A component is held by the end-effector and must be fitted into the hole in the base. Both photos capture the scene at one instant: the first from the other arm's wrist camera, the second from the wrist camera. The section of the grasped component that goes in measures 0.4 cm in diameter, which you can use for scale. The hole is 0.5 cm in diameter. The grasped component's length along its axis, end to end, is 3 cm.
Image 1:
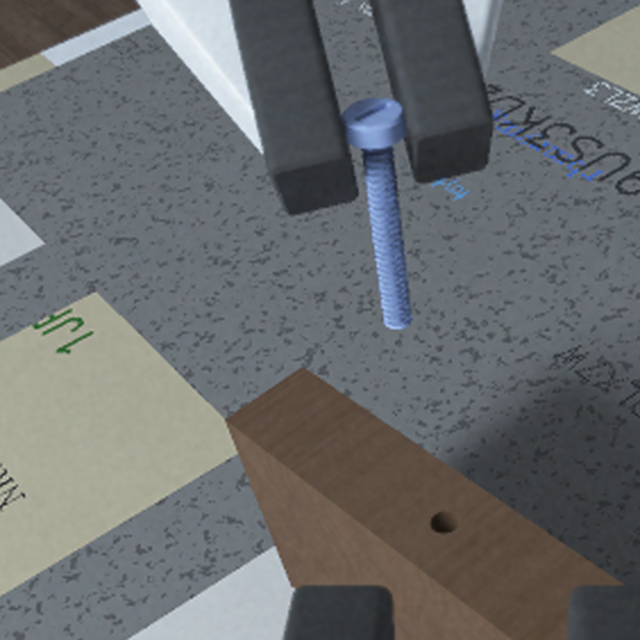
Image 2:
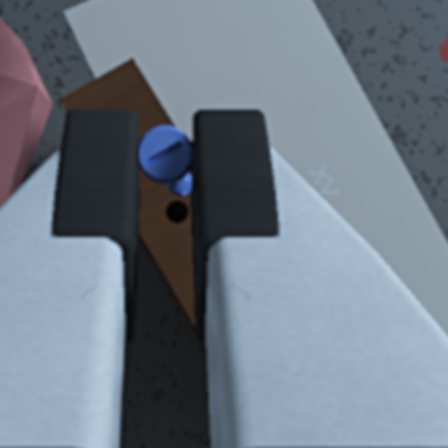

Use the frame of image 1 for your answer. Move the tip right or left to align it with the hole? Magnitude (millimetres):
Right, 0.1 mm

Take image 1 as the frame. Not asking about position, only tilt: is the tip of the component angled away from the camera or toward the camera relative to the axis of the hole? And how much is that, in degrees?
Toward, 1°

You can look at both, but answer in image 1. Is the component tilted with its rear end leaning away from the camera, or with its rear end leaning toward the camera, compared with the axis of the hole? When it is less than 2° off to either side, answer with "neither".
neither

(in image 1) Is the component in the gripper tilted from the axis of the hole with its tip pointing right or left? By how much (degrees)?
Left, 5°

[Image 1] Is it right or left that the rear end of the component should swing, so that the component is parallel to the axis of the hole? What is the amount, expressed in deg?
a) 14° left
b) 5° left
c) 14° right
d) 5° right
b
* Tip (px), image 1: (398, 321)
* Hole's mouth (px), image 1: (445, 521)
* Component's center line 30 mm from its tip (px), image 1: (372, 112)
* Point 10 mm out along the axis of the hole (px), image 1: (435, 478)
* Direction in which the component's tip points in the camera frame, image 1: [0.05, 0.67, 0.74]
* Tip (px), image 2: (180, 184)
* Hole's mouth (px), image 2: (177, 211)
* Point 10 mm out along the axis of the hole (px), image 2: (177, 205)
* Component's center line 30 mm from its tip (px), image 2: (164, 153)
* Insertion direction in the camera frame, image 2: [0.00, 0.25, 0.97]
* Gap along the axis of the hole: 40.5 mm
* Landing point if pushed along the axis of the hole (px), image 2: (177, 212)
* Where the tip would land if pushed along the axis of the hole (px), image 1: (444, 521)
